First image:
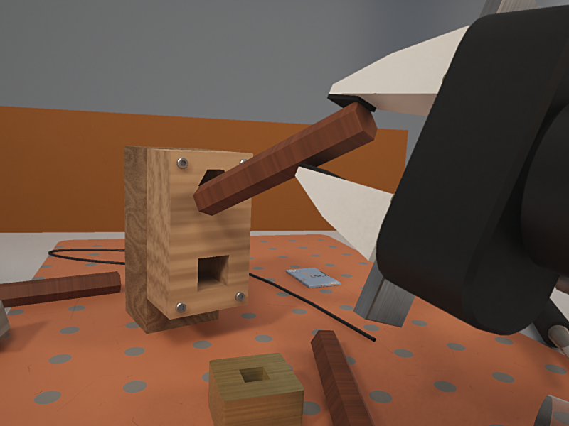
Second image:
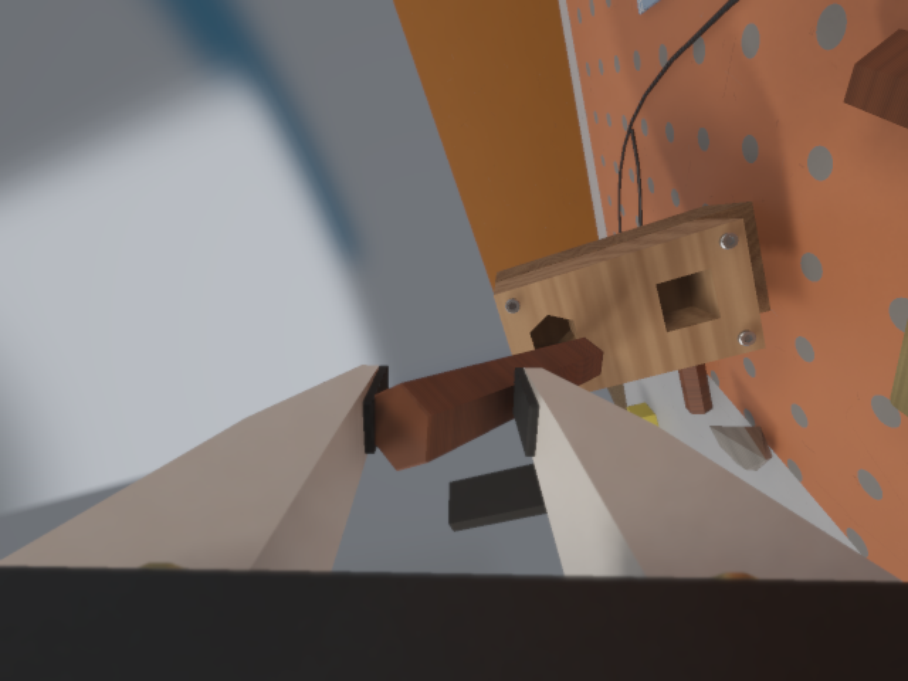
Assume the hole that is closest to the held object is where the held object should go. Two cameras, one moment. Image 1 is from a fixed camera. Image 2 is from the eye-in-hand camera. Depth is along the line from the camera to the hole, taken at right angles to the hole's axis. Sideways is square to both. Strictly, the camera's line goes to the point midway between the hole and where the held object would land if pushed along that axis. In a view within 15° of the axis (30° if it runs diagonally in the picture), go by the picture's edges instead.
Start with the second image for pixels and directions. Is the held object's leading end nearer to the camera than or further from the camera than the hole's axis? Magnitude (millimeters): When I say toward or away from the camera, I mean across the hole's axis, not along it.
Further, 9.3 mm

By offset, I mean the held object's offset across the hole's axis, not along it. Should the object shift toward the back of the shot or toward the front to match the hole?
Toward the front

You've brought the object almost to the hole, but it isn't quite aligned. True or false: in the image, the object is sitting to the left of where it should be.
False

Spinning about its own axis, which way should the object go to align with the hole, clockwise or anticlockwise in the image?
It should go anticlockwise.

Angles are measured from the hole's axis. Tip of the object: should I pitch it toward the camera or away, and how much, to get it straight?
Toward, 22°

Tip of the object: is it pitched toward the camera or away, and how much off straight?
Away, 22°
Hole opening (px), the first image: [215, 185]
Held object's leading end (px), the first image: [205, 201]
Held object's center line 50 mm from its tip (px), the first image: [282, 162]
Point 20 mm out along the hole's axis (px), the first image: [234, 189]
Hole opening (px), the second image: [554, 338]
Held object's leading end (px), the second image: [582, 359]
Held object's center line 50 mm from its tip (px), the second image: [513, 385]
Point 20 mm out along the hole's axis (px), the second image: [562, 355]
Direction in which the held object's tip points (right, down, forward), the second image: [0.60, -0.08, 0.80]
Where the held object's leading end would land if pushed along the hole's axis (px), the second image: [579, 354]
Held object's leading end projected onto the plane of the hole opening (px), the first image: [200, 199]

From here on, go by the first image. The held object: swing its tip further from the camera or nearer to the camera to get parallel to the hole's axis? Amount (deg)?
Further, 11°

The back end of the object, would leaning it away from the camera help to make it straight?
No

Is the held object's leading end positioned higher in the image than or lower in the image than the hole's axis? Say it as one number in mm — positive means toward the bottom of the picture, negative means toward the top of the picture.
8.8

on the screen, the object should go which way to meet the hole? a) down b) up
b
